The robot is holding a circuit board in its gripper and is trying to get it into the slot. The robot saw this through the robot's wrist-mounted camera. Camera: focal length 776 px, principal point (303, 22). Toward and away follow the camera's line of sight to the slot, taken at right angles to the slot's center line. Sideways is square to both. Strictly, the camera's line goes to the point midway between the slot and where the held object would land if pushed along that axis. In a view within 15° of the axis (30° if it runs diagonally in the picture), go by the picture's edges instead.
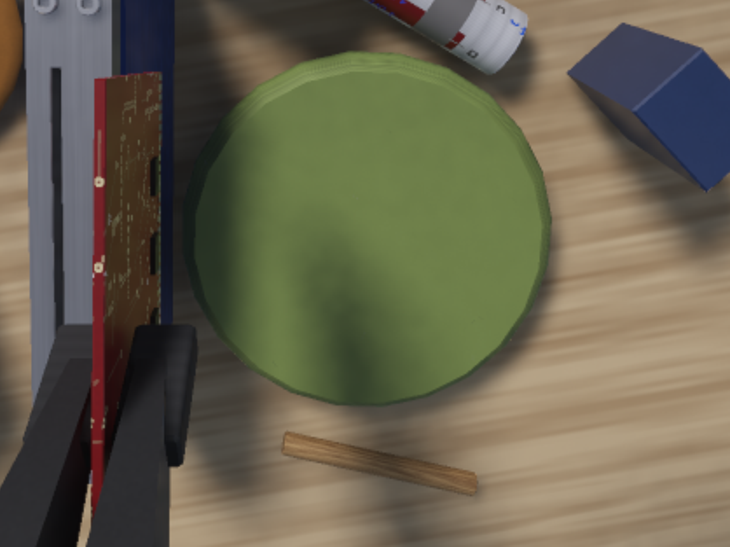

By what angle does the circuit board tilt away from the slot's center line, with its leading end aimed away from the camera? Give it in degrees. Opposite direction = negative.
11

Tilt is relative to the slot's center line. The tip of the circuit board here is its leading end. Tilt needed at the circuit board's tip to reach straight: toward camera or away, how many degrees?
Toward, 11°

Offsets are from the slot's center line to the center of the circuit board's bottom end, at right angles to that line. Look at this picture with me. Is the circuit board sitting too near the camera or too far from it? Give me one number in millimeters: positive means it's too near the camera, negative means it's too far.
+14 mm

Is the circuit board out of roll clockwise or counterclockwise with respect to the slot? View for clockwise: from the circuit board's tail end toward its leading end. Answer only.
counterclockwise
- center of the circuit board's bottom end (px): (156, 280)
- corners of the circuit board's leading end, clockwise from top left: (153, 81), (161, 81), (160, 484), (151, 484)
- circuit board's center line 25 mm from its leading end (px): (137, 322)
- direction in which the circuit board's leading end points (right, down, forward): [-0.06, 0.05, 1.00]
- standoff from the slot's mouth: 15 mm
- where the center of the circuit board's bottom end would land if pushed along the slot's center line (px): (169, 249)
